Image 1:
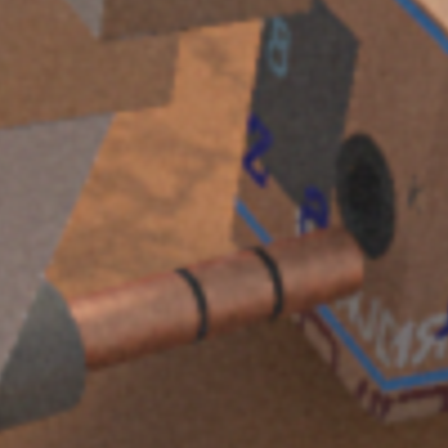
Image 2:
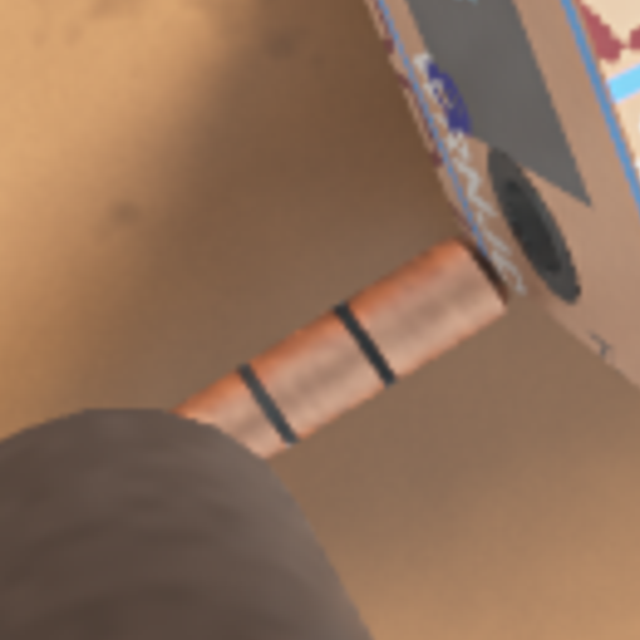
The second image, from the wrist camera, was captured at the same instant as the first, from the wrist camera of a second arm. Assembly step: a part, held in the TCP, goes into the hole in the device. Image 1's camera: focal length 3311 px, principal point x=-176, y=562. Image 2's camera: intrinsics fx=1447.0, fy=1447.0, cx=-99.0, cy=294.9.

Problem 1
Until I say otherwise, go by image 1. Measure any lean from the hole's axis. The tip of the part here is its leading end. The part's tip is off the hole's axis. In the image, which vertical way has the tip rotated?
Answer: Up

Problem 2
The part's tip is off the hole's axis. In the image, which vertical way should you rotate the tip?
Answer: Down

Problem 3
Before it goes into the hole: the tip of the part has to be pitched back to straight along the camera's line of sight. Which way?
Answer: Toward the lens

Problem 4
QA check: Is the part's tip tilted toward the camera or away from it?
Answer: The tip is tilted 6° away from the camera.

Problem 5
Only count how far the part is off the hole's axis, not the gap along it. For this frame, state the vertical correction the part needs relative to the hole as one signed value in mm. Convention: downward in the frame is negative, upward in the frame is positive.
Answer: +5 mm
